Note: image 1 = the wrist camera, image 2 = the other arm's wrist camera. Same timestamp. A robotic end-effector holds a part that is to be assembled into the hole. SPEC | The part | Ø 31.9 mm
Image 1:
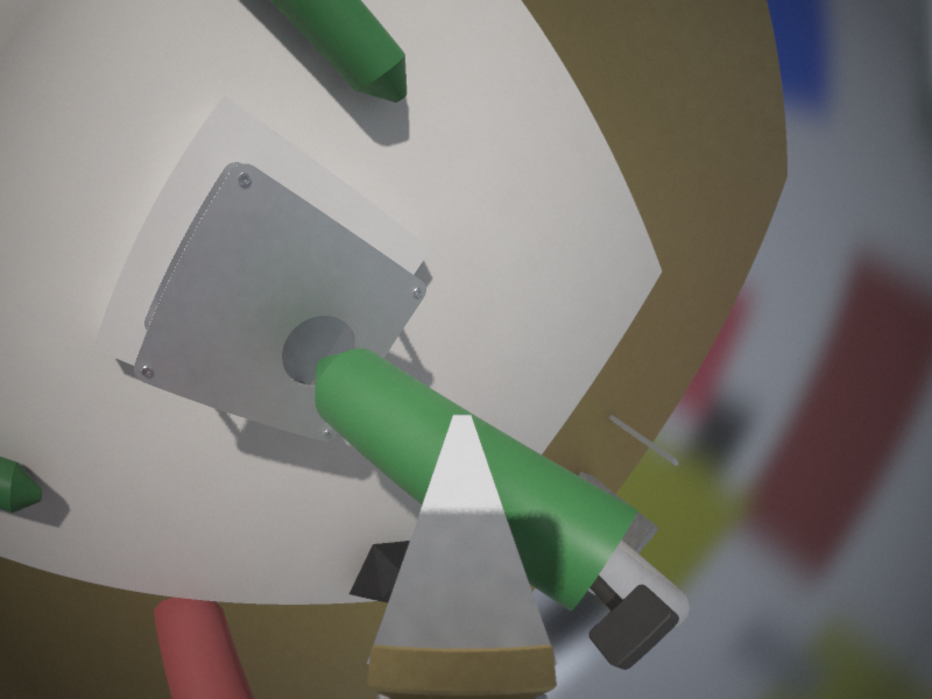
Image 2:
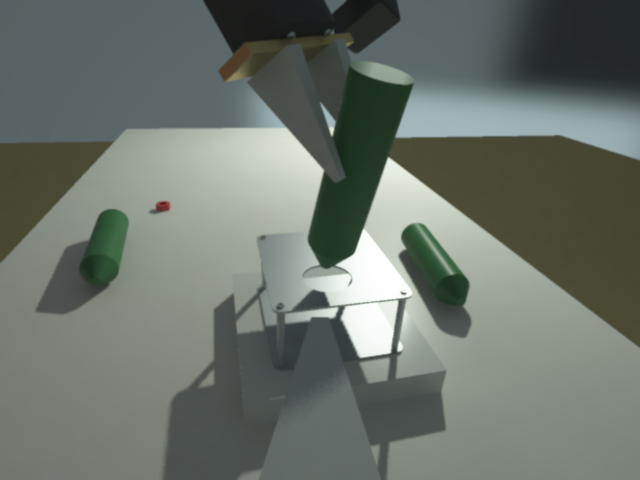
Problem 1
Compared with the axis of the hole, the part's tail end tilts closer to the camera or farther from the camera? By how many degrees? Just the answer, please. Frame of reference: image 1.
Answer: farther, 7°

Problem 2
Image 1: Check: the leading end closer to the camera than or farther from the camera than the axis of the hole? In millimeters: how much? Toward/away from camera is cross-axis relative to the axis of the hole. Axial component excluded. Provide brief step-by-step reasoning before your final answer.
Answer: Image 1: leading end at (323, 366), hole at (320, 352)
Image 2: leading end at (325, 265), hole at (327, 277)
Let g be the gap along the axis, d the offset away from image 1's camera, and s the offset to the right in image 1
s ≈ -1.8 mm
In image 1 it looks 5.4 mm out along the axis: 0.53 g + 0.85 d + 0.01 s = 5.4
In image 2 it looks 8.2 mm out along the axis: 0.84 g - 0.53 d - 0.12 s = 8.2
Solving: g = 9.7 mm, d = 0.3 mm
=> farther, 0.3 mm

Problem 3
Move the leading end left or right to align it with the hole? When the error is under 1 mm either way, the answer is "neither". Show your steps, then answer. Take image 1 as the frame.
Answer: Leading end at (323, 366), hole at (320, 352)
Gap along the axis ≈ 9.7 mm
Pushed straight in, it lands at (316, 355)
Its miss has a component of 4.2 px left
Scale that way ≈ 2.32 px/mm
Offset = 4.2 / 2.32 = 1.8 mm
=> right

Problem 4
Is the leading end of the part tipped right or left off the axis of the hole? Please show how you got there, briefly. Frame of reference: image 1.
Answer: Leading end at (323, 366)
50 mm back along its center line: (405, 429)
If it were straight, that would be at (374, 440)
The difference has a component of 32.3 px right
At about 3.08 px/mm, that's 32.3 / 3.08 = 10.5 mm
Its tail end leans asin(10.5 / 50) = 12° that way, so its leading end points left
=> left

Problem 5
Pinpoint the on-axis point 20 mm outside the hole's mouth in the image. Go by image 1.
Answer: (335, 375)

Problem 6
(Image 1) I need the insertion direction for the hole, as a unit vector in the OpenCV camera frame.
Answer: [-0.58, -0.43, 0.69]

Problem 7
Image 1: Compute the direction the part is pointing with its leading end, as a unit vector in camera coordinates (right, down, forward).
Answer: [-0.75, -0.39, 0.53]

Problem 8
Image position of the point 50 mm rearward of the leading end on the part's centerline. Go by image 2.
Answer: (343, 202)

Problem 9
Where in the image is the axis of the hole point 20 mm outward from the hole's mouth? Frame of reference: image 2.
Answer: (329, 251)

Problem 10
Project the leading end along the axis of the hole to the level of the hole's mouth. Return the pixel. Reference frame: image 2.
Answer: (324, 277)
